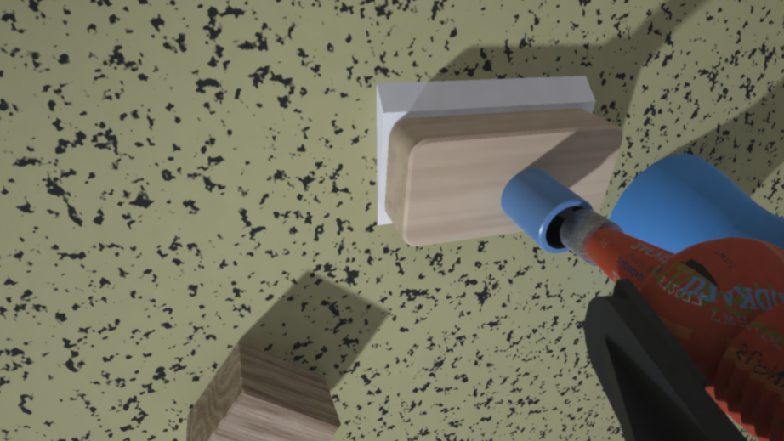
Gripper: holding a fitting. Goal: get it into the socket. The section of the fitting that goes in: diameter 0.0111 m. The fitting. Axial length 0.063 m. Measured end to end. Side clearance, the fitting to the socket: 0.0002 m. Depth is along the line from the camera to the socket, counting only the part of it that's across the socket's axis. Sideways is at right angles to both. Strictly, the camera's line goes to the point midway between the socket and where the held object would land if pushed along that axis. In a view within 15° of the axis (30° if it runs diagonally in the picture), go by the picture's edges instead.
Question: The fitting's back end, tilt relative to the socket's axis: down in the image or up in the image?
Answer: up

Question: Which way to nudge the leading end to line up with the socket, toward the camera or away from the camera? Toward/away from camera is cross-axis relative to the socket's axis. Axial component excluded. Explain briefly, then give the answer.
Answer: Leading end at (579, 228), socket at (567, 227)
Gap along the axis ≈ 1.1 mm
Pushed straight in, it lands at (576, 226)
Its miss has a component of 5.6 px away from the camera
Scale that way ≈ 2.66 px/mm
Offset = 5.6 / 2.66 = 2.1 mm
Final answer: toward

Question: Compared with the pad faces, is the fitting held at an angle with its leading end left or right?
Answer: left

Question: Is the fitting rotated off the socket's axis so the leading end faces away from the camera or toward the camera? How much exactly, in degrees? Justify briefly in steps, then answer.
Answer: If it were straight, the fitting would be seen about 51° from end-on
It's seen about 41° from end-on
Its back end leans 51 - 41 = 10° toward the camera, so its leading end points away from the camera
Final answer: away, 10°

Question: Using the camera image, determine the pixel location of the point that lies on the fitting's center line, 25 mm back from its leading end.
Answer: (649, 275)

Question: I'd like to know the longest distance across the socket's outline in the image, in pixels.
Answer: 47 px

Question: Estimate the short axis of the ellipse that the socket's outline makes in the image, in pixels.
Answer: 30 px

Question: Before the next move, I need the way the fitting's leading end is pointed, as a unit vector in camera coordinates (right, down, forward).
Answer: [-0.21, -0.37, 0.91]

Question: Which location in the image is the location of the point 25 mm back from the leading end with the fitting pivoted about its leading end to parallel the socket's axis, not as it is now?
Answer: (655, 289)
